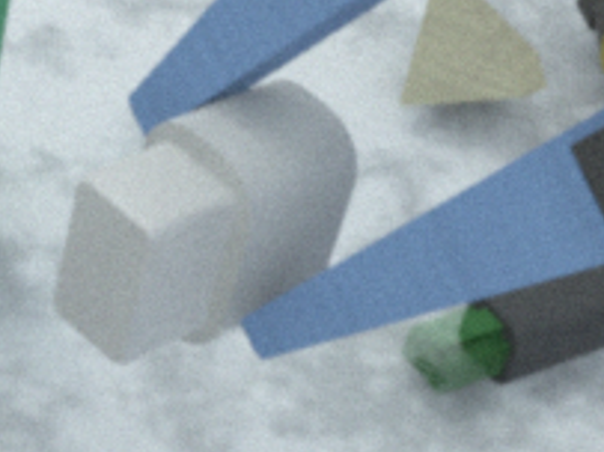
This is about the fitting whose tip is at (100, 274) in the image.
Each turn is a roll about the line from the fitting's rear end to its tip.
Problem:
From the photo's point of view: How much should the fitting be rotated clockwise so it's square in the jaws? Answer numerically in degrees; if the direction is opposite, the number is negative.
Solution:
31

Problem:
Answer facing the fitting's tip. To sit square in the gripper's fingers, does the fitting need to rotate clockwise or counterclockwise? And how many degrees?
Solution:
31 degrees clockwise

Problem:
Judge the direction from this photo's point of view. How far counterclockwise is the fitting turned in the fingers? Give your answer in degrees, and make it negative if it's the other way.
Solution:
31
